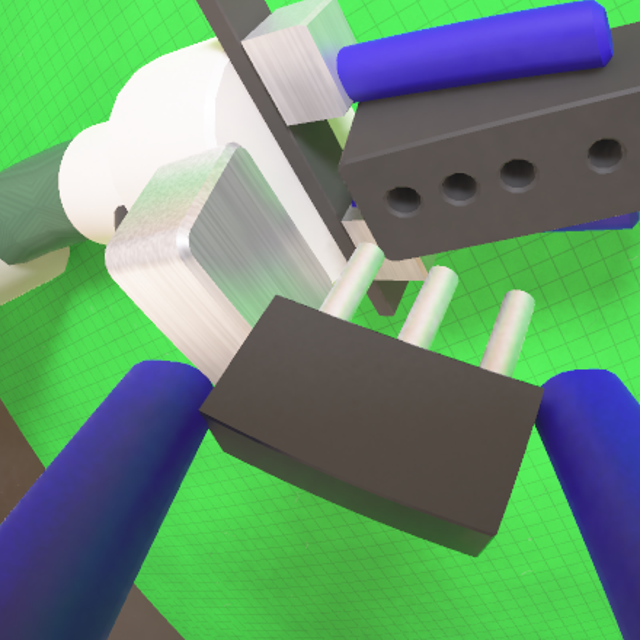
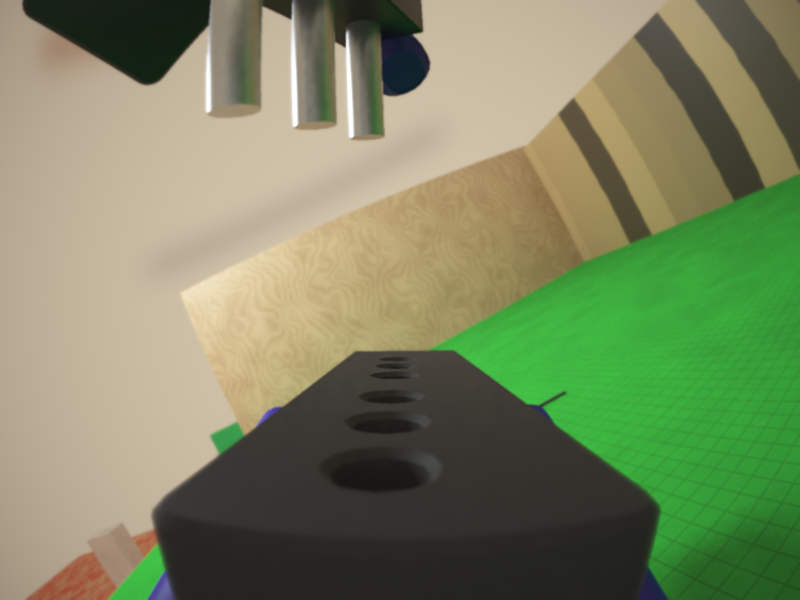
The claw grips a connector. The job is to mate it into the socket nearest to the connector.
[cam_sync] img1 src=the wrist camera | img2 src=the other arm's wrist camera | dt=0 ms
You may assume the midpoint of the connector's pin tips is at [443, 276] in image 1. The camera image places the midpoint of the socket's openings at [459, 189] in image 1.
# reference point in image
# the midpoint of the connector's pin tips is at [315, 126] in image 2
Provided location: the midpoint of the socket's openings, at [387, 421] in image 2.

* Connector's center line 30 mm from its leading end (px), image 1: [361, 450]
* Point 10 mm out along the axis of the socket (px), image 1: [458, 222]
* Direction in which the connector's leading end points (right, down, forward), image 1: [0.41, -0.65, 0.64]
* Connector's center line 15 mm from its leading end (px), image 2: [313, 5]
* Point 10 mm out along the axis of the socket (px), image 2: [386, 319]
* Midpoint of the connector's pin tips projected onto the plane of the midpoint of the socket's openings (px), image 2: [312, 418]
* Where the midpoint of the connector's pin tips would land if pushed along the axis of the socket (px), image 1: [451, 158]
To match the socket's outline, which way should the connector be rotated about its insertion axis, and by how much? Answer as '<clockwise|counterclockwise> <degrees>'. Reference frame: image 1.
counterclockwise 23
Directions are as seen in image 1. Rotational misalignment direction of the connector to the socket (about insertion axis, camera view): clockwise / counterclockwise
clockwise
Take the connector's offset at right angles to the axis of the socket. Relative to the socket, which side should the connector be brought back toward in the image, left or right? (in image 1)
Right
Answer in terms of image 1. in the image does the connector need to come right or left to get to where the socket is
right
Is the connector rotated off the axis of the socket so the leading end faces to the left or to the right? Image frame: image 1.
Right
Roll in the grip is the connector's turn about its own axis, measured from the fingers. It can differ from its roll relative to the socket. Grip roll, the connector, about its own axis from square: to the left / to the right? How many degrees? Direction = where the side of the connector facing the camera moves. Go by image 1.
Left, 1 deg
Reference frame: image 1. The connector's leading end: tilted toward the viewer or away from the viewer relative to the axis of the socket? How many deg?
Toward, 4 deg
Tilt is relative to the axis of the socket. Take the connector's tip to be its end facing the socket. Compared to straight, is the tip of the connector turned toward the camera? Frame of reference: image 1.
Yes
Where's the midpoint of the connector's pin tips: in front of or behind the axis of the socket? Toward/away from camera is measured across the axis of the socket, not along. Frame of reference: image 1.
In front
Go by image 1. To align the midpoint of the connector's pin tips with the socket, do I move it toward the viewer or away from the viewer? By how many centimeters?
Away, 0.74 cm
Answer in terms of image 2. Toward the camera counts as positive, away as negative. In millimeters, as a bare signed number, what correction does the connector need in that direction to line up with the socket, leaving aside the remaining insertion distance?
1.8
